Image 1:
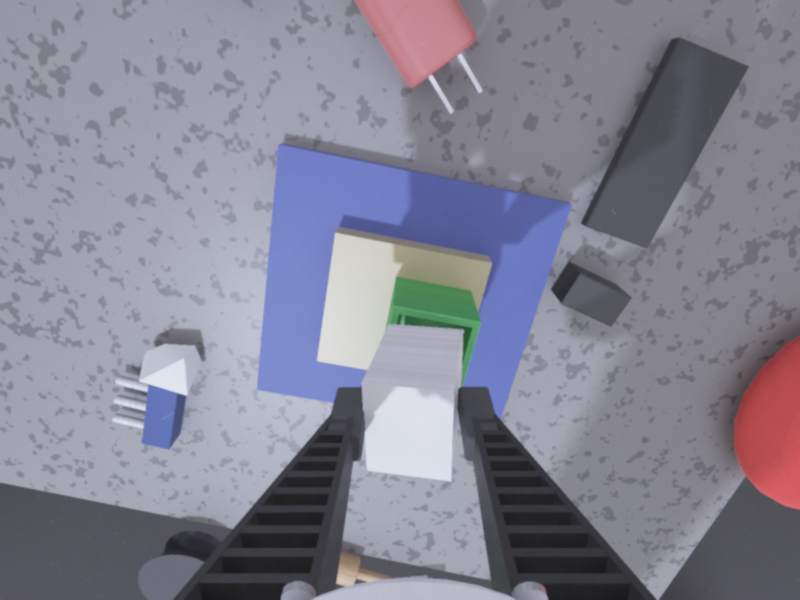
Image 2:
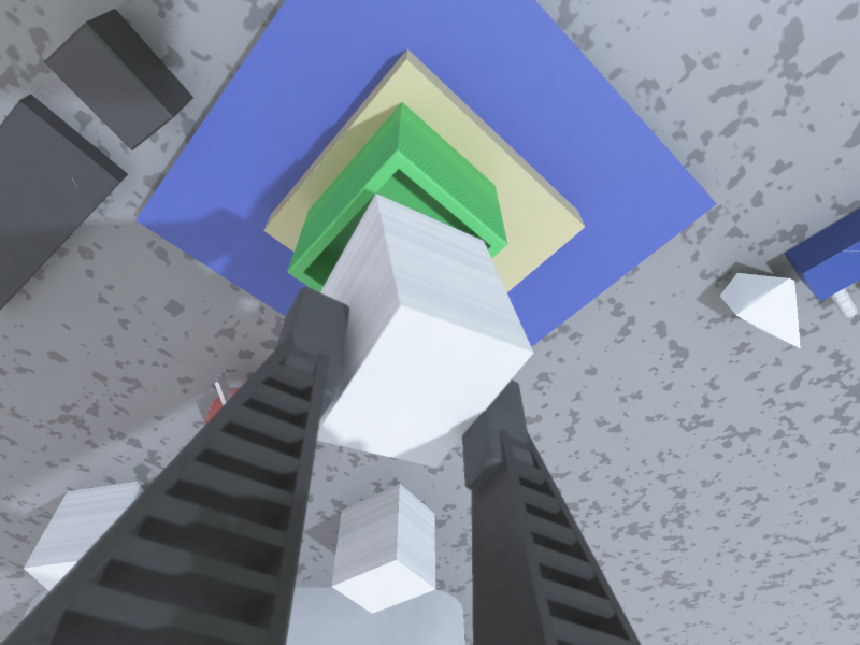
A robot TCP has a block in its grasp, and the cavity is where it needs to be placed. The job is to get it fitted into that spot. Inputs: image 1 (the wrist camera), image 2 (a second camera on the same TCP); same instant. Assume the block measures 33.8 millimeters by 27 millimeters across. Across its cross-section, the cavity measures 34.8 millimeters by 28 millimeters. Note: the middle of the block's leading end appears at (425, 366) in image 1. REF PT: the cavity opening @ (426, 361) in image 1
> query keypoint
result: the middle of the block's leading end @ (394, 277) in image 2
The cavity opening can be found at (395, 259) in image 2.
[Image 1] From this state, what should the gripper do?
Tilt the block's rear end 10° to the right, pivoting on its leading end. Turn it 12° clockwise, as seen from its rear end. Move the block 1.1 mm away from the viewer. Then push it straight in.

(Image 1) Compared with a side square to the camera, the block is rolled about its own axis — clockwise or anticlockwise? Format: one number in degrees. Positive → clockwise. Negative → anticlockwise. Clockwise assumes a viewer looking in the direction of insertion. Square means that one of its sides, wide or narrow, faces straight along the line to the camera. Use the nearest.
-12
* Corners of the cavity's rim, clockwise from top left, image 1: (398, 314), (472, 327), (451, 404), (382, 392)
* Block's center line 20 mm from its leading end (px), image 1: (416, 399)
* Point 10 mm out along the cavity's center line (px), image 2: (394, 283)
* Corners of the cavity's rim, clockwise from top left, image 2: (398, 168), (491, 246), (393, 334), (302, 272)
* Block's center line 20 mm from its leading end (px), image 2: (407, 335)
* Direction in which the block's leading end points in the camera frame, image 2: [-0.17, -0.63, 0.75]
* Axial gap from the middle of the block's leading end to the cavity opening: 6.0 mm
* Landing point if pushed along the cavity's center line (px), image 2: (395, 263)
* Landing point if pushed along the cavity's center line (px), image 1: (424, 358)
